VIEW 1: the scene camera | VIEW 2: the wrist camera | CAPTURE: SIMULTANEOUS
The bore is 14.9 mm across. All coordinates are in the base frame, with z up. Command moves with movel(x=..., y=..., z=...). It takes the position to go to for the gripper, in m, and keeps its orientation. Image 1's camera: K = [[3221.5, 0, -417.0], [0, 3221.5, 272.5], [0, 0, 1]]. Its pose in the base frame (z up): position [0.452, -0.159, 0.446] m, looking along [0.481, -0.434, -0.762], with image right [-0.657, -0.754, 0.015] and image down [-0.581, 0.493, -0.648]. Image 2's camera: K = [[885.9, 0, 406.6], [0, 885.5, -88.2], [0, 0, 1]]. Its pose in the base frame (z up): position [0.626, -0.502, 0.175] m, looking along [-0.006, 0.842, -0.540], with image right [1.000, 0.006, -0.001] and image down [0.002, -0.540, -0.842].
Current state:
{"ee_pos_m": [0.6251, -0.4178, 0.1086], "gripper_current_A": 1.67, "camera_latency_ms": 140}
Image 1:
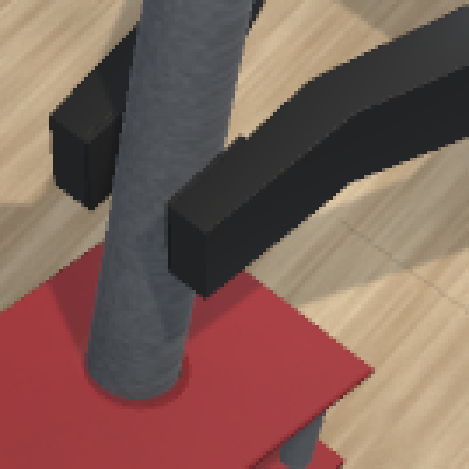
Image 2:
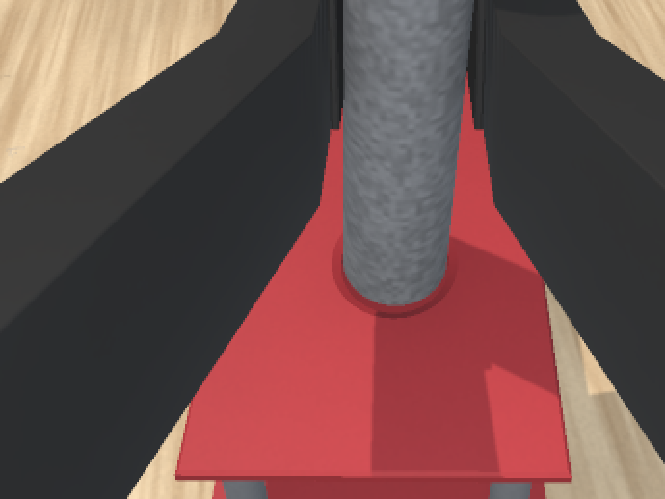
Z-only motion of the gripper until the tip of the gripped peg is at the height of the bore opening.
movel(x=0.6251, y=-0.4178, z=0.1082)
